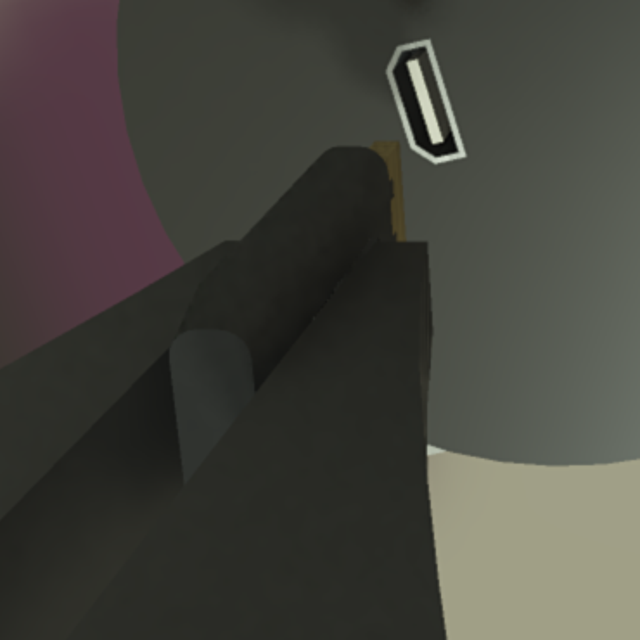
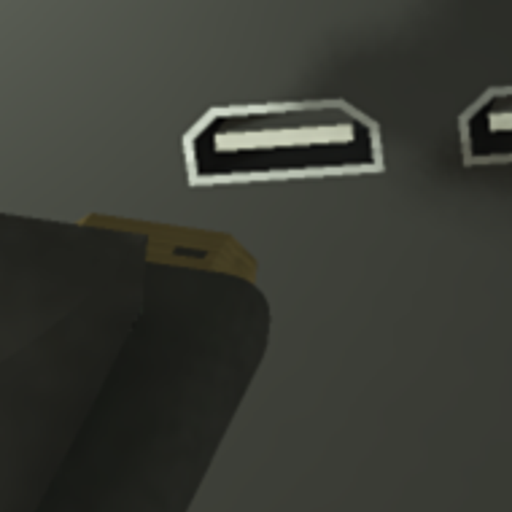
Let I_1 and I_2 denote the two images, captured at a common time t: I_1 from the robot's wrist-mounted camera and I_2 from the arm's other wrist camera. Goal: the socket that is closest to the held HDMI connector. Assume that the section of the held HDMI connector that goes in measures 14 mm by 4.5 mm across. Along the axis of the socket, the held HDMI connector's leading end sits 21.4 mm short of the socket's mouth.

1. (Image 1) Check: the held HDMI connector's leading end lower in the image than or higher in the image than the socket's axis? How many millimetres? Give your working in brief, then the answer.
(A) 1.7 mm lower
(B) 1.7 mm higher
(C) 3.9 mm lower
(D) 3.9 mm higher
Tip at (383, 200), socket at (423, 104)
Gap along the axis ≈ 21.4 mm
Pushed straight in, it lands at (432, 133)
Its miss has a component of 29.5 px toward the bottom of the picture
Scale that way ≈ 7.49 px/mm
Offset = 29.5 / 7.49 = 3.9 mm
Answer: C
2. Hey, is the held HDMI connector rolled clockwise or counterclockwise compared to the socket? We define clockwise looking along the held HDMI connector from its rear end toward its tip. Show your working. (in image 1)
Across its tip, its midline runs from (363, 200) to (404, 200)
Matched to the socket, that would run from (364, 204) to (403, 195)
So it's rolled about 14° clockwise
Answer: Clockwise
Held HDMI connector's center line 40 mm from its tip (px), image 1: (236, 401)
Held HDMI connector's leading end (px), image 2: (159, 250)
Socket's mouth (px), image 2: (281, 141)
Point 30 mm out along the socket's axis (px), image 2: (183, 298)
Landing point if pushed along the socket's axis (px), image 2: (232, 144)
